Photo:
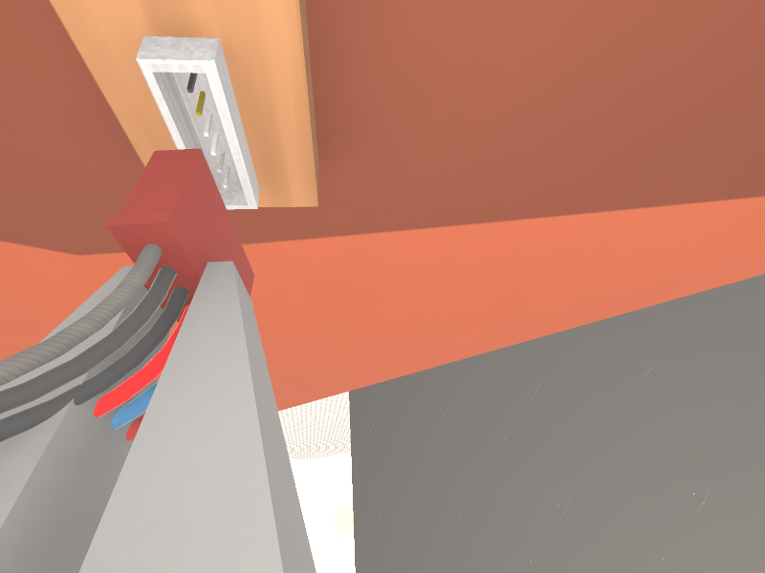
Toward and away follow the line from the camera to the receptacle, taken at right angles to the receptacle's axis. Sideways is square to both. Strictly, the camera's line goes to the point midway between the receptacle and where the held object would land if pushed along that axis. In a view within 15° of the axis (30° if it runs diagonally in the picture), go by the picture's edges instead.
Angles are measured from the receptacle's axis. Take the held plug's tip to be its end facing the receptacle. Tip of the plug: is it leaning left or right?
Right.
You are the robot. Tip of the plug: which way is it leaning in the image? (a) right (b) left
a
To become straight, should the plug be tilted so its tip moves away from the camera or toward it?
It should be tilted so its tip moves toward the camera.
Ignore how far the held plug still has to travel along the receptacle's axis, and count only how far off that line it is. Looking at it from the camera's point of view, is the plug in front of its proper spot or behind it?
behind
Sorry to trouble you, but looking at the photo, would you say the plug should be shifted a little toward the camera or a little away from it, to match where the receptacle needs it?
toward
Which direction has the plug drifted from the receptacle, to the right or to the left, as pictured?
It has drifted to the right.
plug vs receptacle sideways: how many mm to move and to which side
3 mm, left
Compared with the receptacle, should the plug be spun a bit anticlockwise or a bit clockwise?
clockwise
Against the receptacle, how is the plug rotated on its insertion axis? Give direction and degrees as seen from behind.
Anticlockwise 6°
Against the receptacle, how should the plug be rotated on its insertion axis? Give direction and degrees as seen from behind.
Clockwise 6°
